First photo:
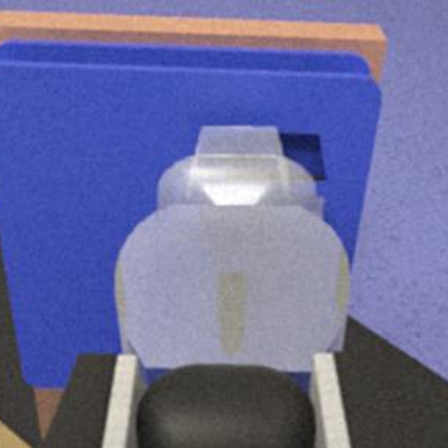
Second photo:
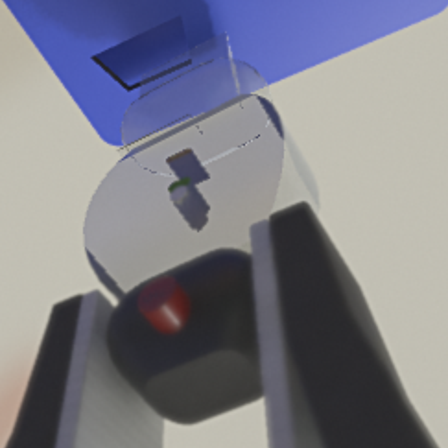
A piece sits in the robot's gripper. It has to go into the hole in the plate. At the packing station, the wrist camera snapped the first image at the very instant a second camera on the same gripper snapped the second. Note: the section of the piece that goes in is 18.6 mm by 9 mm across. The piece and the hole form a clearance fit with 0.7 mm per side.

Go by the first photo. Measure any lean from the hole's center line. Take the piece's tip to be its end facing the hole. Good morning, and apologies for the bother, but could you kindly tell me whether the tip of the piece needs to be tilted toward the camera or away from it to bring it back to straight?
Away

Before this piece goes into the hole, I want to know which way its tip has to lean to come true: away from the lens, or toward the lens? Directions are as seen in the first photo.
Away from the lens

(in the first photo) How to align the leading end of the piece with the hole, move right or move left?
right

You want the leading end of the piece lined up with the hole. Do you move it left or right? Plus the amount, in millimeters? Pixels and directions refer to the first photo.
7.5 mm right

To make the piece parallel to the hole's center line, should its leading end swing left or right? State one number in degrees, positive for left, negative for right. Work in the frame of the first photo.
3

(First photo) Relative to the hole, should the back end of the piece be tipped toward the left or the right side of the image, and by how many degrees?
Toward the right side, 3 degrees

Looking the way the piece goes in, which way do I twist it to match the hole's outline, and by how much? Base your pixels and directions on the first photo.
Clockwise, 3°

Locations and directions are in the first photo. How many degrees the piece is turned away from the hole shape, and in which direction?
3° counterclockwise

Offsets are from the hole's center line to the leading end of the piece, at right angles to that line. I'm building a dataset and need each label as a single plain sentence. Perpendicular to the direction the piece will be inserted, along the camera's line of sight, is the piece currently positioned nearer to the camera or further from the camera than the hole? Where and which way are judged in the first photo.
It is positioned nearer to the camera.
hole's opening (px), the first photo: (279, 156)
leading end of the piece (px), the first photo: (239, 147)
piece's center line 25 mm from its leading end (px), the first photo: (235, 224)
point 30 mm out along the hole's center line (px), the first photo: (291, 242)
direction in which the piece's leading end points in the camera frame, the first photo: [0.05, -0.61, 0.79]
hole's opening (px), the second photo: (147, 57)
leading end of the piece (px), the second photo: (194, 71)
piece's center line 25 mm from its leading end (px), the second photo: (197, 139)
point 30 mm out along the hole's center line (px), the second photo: (137, 146)
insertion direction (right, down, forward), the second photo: [0.00, -0.58, 0.81]
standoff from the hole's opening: 5.1 mm
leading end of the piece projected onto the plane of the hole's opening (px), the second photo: (194, 58)
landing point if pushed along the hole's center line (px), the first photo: (238, 135)
